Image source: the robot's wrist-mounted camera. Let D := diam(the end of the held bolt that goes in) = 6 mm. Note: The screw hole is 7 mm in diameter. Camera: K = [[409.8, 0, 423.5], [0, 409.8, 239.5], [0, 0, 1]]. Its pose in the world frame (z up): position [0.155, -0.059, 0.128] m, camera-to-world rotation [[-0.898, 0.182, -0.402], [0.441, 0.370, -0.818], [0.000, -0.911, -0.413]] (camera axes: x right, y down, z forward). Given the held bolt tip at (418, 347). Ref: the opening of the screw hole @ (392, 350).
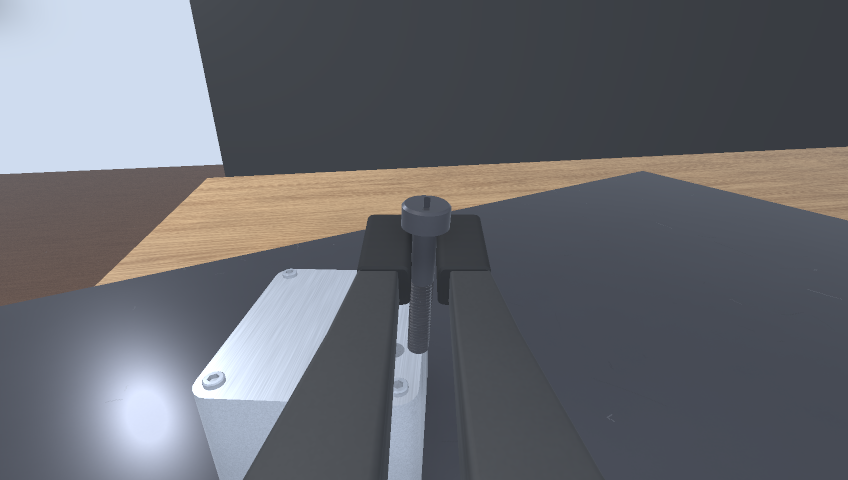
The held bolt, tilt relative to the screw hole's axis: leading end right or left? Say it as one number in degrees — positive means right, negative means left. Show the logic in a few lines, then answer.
Leading end at (418, 347)
30 mm back along its center line: (423, 252)
If it were straight, that would be at (417, 248)
The difference has a component of 6.1 px right
At about 4.1 px/mm, that's 6.1 / 4.1 = 1.5 mm
Its tail end leans asin(1.5 / 30) = 3° that way, so its leading end points left
Final answer: -3
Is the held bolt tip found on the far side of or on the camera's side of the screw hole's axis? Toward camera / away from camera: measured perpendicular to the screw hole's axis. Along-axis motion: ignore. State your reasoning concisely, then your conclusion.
Leading end at (418, 347), screw hole at (392, 350)
Gap along the axis ≈ 6.5 mm
Pushed straight in, it lands at (418, 365)
Its miss has a component of 16.4 px towards the camera
Scale that way ≈ 2.32 px/mm
Offset = 16.4 / 2.32 = 7.1 mm
Final answer: Camera's side
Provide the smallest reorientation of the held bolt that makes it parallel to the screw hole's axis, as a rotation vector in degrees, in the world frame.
[4, 1, 0]
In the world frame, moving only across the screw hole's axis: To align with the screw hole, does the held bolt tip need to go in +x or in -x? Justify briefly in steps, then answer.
Move right ≈ -7.2 mm, along [-0.92, 0.39, 0.00]
Move away from the camera ≈ 7.0 mm, along [-0.39, -0.92, 0.00]
x: -7.2 × -0.92 + 7.0 × -0.39 = 3.9 mm
Final answer: +x
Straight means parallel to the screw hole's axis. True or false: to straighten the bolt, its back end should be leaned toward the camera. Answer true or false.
false
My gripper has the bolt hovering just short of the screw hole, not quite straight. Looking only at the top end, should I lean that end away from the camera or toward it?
Away from the camera.
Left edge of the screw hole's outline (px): (380, 350)
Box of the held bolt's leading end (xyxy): [407, 339, 428, 354]
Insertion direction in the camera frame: [0.00, 0.91, 0.41]
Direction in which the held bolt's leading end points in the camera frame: [-0.05, 0.88, 0.47]
